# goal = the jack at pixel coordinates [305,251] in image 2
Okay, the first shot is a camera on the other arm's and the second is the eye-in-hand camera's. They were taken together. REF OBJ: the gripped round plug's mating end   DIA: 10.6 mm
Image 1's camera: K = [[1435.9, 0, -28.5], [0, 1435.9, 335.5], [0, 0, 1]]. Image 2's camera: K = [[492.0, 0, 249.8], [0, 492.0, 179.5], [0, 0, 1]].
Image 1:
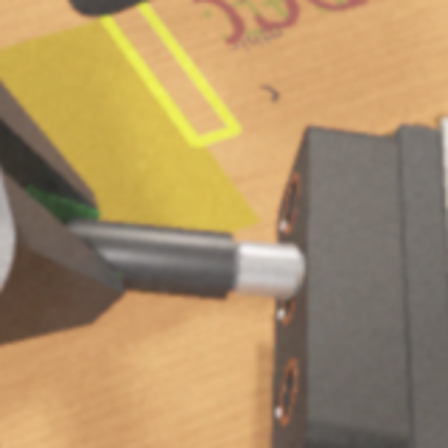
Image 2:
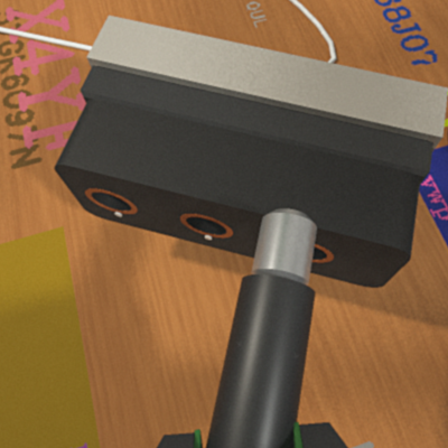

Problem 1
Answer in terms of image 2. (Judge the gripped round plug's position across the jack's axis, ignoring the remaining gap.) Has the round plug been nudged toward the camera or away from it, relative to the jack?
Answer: Toward it
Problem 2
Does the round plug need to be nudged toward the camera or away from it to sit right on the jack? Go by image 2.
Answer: Away from it
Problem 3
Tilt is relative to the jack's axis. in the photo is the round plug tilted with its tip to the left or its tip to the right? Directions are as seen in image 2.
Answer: left
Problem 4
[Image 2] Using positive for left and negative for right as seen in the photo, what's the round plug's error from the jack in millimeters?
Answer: +5 mm
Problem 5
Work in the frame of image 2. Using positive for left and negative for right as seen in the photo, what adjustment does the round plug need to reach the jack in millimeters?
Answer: -5 mm
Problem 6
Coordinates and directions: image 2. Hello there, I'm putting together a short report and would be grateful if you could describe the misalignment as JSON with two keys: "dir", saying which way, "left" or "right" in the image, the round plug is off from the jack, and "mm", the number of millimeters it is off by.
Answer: {"dir": "left", "mm": 5}
